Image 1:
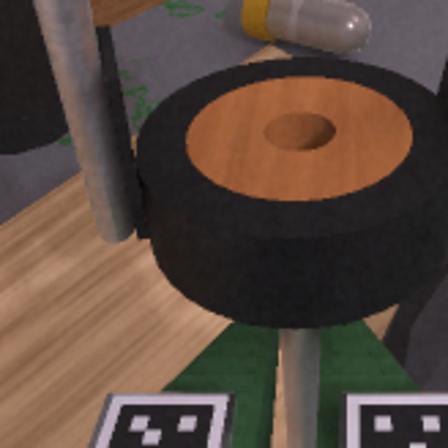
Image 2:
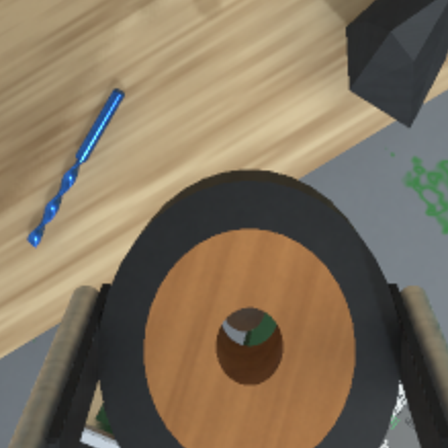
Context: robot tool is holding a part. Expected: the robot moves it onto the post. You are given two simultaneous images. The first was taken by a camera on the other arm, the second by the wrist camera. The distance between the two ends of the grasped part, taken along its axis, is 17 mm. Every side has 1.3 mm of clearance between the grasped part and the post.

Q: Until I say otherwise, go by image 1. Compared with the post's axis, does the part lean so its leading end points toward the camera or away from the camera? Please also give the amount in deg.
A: 0 deg
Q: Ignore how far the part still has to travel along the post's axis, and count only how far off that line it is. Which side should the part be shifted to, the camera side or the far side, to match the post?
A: The camera side, 0.6 mm.
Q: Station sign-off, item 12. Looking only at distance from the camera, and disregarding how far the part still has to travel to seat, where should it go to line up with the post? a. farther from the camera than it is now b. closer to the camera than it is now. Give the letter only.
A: b
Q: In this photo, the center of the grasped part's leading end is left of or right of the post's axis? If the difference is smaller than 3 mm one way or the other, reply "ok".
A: ok
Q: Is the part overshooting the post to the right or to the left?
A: right
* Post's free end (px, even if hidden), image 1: [298, 242]
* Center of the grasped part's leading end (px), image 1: [303, 218]
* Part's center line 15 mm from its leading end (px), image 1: [300, 140]
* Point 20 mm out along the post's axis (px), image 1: [294, 140]
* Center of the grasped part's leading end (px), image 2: [249, 311]
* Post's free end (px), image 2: [243, 306]
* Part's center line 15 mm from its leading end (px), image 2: [249, 342]
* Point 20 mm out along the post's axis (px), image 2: [242, 346]
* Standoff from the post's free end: 4.5 mm
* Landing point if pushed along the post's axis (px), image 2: [249, 304]
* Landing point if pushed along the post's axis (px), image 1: [304, 239]
